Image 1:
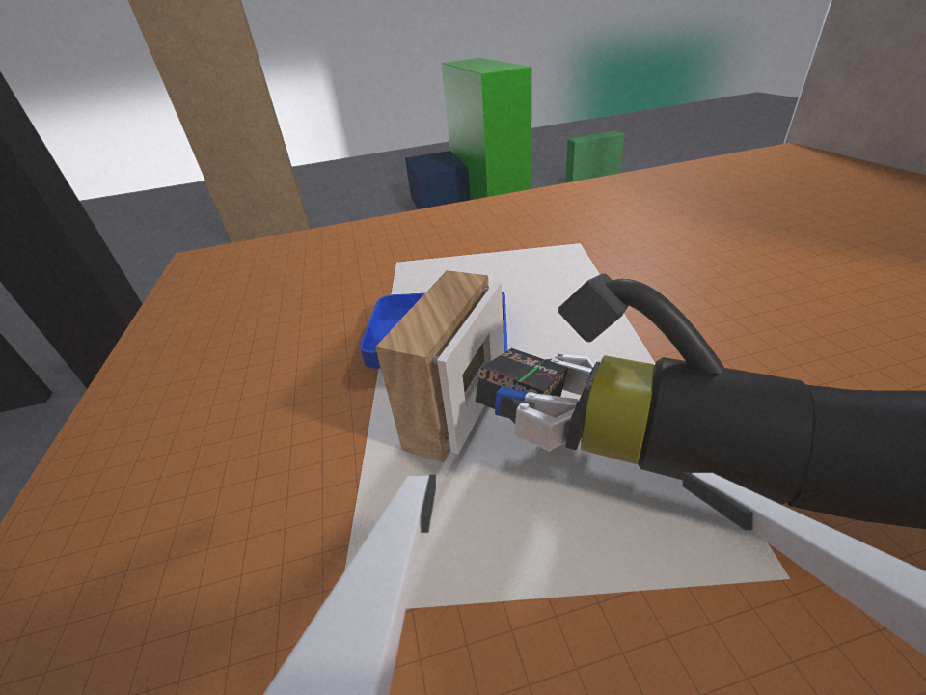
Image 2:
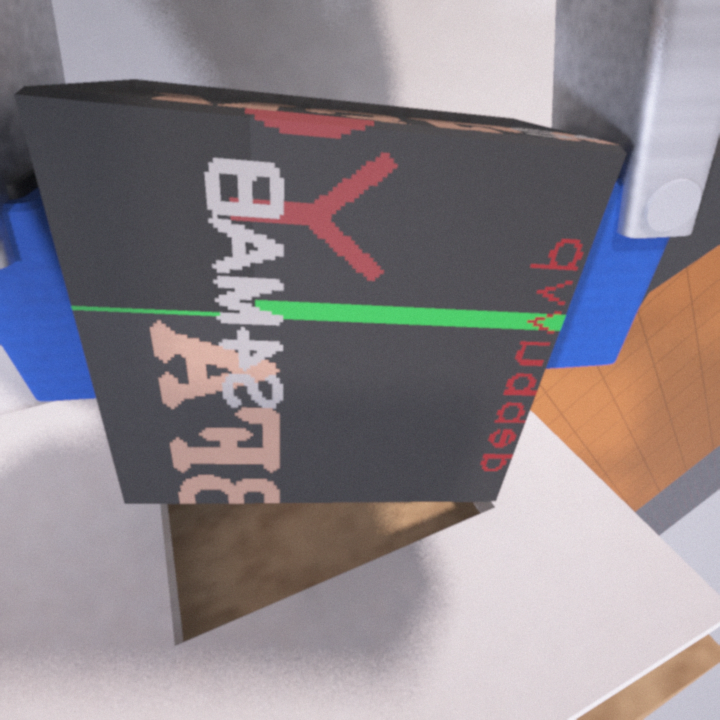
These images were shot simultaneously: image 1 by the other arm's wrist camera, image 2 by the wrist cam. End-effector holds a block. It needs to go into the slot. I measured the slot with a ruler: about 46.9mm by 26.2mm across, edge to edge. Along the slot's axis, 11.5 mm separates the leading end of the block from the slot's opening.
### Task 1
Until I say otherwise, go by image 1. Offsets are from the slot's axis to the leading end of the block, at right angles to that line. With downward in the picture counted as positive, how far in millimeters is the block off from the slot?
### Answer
+1.3 mm

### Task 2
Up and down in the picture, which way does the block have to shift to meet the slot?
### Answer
Up

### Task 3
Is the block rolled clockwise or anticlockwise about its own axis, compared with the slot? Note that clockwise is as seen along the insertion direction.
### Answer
clockwise

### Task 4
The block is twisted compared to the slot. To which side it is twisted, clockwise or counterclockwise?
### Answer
Clockwise

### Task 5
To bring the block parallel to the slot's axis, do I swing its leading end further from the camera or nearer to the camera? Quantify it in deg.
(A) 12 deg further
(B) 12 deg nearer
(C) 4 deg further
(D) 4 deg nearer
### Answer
D

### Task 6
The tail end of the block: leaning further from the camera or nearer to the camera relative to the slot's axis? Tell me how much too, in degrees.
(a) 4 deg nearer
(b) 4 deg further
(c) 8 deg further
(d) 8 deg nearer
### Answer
a

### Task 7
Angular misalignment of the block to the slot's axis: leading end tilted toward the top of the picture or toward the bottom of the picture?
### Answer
up

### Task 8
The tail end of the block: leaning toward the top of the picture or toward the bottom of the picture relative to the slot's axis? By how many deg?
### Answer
8 deg down
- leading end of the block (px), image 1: [493, 373]
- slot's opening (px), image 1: [477, 367]
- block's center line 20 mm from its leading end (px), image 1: [521, 383]
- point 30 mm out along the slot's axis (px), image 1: [520, 376]
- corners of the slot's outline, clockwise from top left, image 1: [489, 332], [491, 362], [465, 405], [462, 374]
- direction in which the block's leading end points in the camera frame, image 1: [-0.84, -0.31, 0.44]
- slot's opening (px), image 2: [321, 493]
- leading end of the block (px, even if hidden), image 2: [318, 438]
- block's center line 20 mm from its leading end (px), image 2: [326, 313]
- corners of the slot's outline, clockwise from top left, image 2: [157, 480], [412, 398], [495, 507], [174, 646]
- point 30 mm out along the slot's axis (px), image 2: [303, 339]
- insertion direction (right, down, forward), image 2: [0.01, 0.78, 0.63]
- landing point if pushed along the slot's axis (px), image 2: [323, 486]
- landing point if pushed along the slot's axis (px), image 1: [477, 369]
